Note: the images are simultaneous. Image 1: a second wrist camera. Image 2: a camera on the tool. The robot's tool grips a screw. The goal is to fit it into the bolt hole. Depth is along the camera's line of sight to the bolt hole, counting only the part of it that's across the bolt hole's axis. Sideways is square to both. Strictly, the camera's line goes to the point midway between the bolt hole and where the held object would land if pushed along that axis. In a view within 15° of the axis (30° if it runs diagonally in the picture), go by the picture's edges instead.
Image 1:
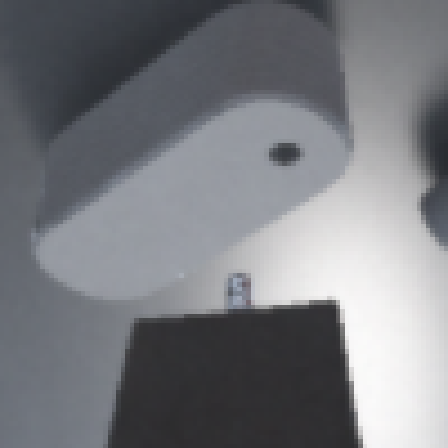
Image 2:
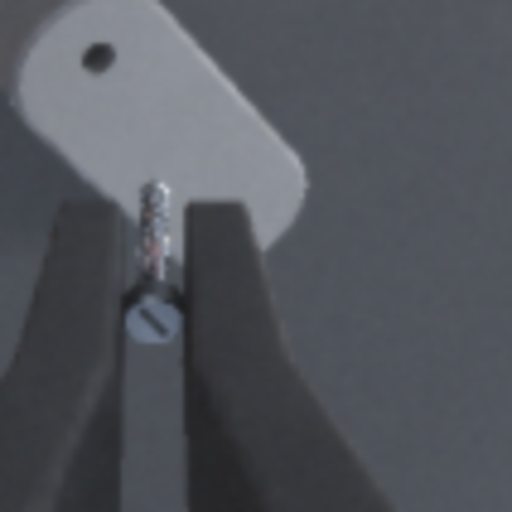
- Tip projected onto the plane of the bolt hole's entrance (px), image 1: [237, 150]
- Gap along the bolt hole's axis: 0.0211 m
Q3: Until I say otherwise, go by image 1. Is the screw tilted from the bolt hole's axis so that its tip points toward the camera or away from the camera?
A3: Away
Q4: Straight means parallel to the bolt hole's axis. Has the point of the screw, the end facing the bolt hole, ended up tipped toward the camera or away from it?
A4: Away from it
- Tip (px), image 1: [239, 282]
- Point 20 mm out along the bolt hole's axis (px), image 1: [292, 277]
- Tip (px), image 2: [153, 192]
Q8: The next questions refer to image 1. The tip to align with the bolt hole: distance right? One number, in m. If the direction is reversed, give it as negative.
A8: 0.0062
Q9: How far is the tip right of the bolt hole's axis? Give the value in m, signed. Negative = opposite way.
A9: -0.0062
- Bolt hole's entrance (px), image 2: [98, 58]
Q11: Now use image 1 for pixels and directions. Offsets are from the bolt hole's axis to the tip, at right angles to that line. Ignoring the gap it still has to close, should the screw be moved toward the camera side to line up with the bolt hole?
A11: No
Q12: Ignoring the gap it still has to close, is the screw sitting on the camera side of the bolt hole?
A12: Yes
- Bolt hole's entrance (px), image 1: [285, 153]
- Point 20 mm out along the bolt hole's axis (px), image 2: [163, 137]
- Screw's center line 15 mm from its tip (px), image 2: [153, 273]
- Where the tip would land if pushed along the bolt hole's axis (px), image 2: [87, 104]
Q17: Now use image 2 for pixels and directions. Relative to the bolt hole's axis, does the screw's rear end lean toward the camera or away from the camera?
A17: Toward
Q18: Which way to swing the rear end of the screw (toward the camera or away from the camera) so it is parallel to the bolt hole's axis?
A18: Away
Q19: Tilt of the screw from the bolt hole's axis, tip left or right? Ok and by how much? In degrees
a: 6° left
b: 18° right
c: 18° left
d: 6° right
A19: b
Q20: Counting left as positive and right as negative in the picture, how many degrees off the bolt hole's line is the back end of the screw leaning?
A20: 18°
